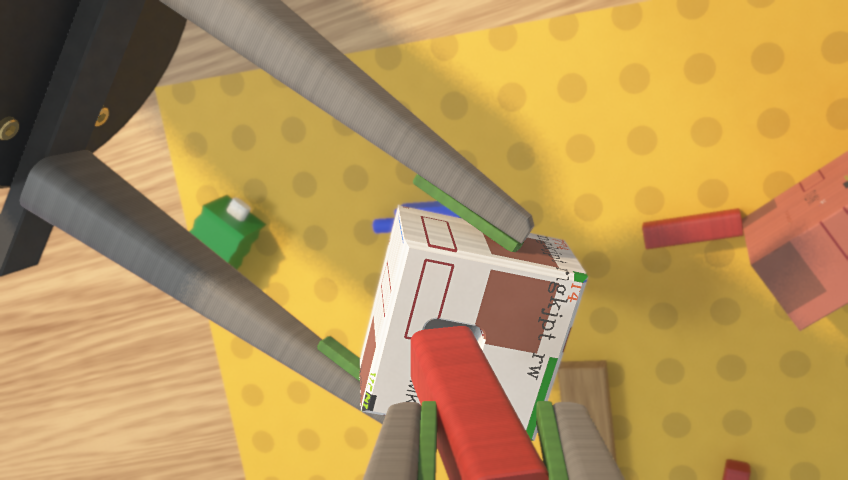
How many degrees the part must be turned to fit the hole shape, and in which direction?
14.6° clockwise

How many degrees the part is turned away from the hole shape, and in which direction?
14.6° counterclockwise

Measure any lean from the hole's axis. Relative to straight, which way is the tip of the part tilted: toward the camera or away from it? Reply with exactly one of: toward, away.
toward

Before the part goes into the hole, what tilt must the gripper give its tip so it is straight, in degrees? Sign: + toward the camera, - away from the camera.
-3.7°

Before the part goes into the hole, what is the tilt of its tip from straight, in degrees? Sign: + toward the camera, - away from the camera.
+3.7°

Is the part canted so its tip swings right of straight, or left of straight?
Left

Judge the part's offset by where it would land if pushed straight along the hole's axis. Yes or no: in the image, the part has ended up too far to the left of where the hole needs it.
Yes

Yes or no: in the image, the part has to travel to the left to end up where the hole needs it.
No

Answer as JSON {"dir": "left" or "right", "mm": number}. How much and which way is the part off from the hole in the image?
{"dir": "left", "mm": 1.6}

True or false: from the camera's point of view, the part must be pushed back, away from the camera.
True

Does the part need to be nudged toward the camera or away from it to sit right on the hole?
Away from it

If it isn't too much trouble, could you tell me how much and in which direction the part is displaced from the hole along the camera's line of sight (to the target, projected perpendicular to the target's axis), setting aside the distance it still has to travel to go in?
5.1 mm toward the camera
